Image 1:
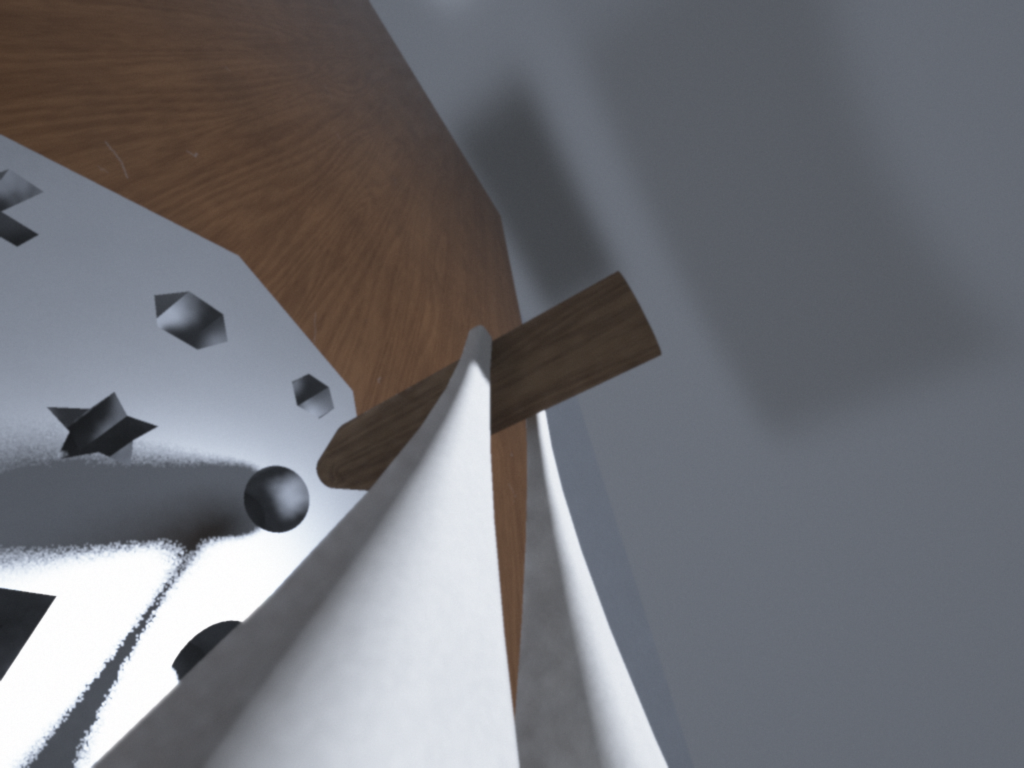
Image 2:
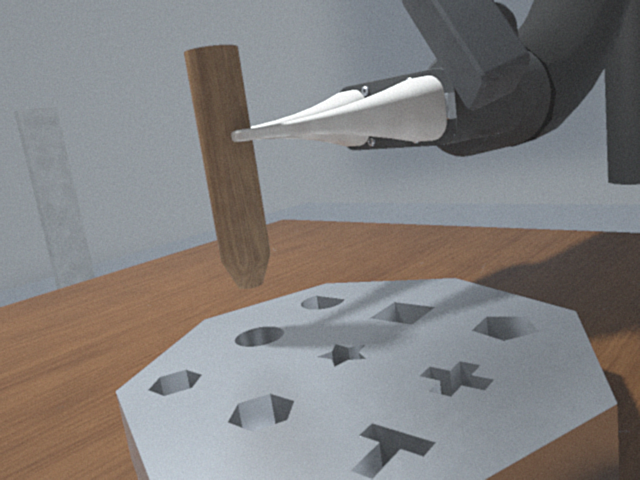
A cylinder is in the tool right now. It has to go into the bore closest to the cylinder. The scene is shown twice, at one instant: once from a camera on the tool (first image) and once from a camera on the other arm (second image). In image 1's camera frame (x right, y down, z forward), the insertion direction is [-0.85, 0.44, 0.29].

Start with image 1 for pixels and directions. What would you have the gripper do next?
It's lined up and straight, so push it straight in.
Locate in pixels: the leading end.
(332, 471)
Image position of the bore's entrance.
(279, 498)
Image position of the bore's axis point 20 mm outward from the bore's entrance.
(320, 477)
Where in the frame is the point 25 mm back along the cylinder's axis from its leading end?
(390, 440)
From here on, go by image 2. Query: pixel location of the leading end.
(250, 284)
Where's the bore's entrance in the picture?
(259, 336)
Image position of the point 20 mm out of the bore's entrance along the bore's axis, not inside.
(252, 295)
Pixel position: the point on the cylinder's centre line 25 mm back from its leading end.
(241, 232)
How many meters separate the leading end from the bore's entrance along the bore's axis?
0.0254 m
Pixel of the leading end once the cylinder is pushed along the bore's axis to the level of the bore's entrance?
(259, 336)
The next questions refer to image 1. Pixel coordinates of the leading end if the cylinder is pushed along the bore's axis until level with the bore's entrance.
(279, 498)
